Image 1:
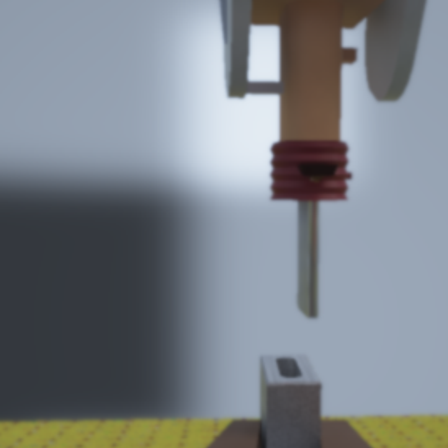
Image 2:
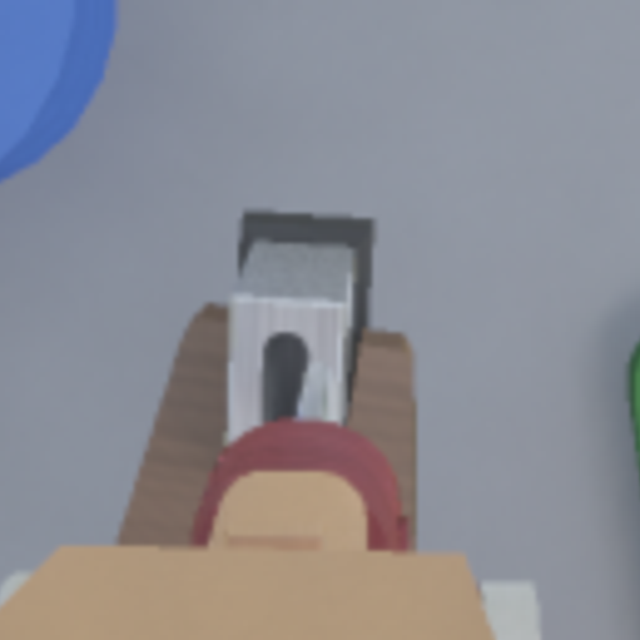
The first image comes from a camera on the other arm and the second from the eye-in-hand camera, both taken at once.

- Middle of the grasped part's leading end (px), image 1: x=307, y=312
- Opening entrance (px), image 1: x=288, y=367
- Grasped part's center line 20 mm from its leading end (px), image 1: x=308, y=198
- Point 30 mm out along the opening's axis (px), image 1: x=288, y=195
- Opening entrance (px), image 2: x=283, y=415
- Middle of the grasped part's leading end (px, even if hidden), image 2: x=320, y=438
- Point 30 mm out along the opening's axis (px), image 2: x=248, y=552
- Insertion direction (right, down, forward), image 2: [0.02, -0.31, 0.95]
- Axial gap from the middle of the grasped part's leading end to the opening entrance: 9.6 mm
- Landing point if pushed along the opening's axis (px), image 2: x=326, y=401
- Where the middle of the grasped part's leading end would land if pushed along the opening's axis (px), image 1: x=307, y=364
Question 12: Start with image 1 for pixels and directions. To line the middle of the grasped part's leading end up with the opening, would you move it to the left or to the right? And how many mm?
3.3 mm left
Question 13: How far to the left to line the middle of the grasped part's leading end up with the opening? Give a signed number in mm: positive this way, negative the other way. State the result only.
3.3
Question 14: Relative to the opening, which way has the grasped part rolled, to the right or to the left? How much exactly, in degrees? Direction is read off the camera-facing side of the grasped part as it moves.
3° right
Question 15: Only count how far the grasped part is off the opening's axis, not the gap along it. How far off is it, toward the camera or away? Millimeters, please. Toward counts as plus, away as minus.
-1.8 mm
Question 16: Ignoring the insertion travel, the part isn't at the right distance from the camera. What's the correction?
Bring it closer to the camera.
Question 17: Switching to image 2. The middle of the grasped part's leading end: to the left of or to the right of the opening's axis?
Right
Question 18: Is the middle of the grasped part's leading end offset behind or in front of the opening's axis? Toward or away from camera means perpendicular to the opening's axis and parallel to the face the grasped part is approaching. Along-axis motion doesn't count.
In front
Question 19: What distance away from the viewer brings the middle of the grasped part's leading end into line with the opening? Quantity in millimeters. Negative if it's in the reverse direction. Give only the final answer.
2.0
